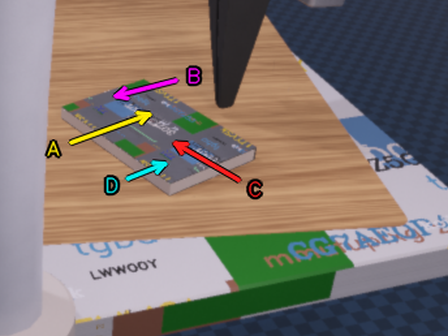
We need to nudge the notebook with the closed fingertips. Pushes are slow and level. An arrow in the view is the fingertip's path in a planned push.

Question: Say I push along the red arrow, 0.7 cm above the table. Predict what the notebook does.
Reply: It slides along with almost no turn.
